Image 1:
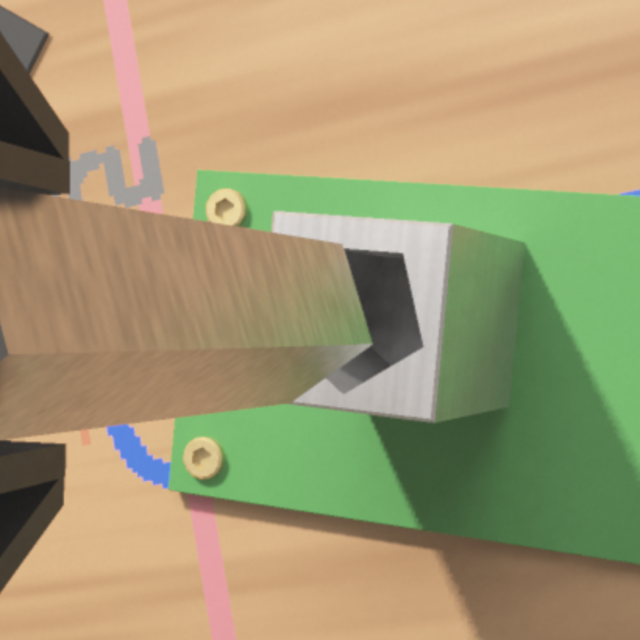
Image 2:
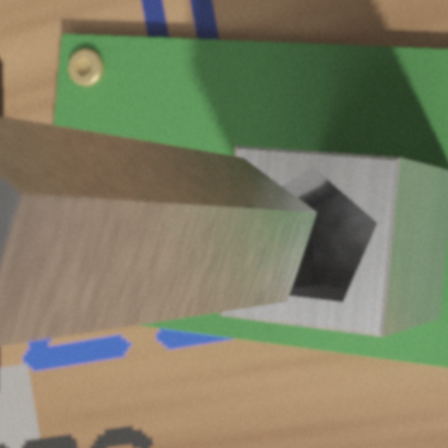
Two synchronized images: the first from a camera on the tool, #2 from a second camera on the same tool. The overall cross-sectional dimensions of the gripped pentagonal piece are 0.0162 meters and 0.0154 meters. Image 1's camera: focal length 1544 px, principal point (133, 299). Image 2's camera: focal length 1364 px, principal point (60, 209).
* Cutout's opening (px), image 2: (306, 238)
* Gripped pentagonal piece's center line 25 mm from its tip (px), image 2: (159, 236)
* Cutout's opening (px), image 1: (350, 314)
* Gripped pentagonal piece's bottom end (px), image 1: (291, 315)
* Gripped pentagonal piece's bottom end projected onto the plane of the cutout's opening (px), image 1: (359, 317)

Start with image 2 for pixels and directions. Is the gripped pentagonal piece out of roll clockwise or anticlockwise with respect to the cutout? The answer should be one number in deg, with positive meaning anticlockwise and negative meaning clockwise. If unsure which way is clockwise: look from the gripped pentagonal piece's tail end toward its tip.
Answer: 5

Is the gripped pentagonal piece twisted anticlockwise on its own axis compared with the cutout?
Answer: Yes

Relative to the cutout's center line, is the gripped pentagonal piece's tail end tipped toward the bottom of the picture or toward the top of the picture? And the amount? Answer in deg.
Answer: 0°
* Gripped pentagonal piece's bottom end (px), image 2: (242, 236)

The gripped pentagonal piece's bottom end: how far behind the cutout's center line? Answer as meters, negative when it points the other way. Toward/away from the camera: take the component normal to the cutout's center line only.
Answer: 0.0010

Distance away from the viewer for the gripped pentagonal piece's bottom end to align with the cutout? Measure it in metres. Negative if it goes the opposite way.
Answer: -0.0010
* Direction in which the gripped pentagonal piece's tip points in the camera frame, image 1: [0.43, 0.02, 0.90]
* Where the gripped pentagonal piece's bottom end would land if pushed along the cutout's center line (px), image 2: (298, 236)
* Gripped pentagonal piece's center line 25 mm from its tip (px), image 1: (190, 312)
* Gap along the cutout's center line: 0.0224 m
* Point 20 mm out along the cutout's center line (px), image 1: (290, 312)
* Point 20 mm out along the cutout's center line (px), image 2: (258, 239)

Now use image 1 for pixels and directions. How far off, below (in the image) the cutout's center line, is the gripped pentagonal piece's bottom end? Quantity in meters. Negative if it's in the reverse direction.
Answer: 0.0003

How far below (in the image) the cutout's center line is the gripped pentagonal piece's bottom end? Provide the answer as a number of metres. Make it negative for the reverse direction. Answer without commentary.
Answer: 0.0003
